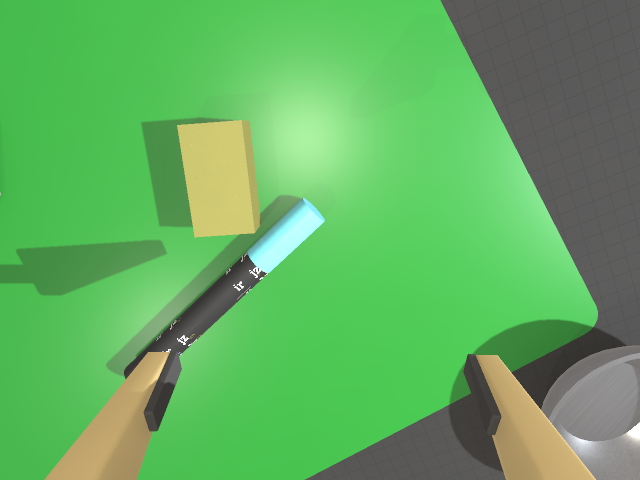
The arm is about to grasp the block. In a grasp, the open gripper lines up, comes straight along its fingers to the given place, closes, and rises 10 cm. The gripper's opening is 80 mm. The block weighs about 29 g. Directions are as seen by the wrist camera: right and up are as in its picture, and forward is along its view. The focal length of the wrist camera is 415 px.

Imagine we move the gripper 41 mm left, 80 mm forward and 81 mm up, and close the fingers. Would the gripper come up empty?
No

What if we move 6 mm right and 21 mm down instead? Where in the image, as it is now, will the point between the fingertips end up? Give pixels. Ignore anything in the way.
(344, 436)

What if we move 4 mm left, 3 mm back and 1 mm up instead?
(307, 361)

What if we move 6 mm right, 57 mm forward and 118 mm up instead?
(336, 39)

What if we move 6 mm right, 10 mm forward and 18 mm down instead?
(342, 408)
